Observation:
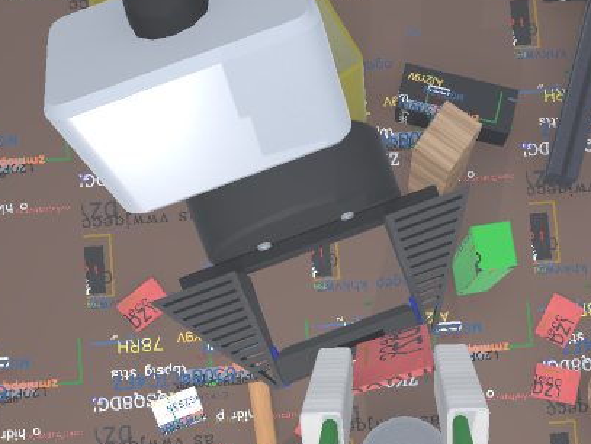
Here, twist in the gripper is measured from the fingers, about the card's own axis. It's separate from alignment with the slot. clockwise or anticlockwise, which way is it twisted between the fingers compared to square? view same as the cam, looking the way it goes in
anticlockwise
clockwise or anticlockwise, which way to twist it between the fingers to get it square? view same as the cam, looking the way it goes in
clockwise
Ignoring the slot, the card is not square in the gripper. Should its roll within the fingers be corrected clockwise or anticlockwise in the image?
Clockwise
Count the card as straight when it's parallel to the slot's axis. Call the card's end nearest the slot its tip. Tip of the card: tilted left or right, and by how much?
Right by 3°
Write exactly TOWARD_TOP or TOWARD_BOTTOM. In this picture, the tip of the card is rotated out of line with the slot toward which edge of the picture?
TOWARD_TOP
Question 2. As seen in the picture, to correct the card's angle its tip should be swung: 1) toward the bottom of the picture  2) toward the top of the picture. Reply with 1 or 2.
1
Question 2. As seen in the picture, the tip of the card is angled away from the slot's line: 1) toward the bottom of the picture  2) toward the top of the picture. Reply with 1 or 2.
2
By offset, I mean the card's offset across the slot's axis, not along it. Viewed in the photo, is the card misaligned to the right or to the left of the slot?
Right
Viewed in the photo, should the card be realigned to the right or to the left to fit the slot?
Left
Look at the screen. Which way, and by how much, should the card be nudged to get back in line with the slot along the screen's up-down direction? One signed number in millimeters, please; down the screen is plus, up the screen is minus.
+6.8 mm
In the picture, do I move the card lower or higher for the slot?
Move it lower in the picture.
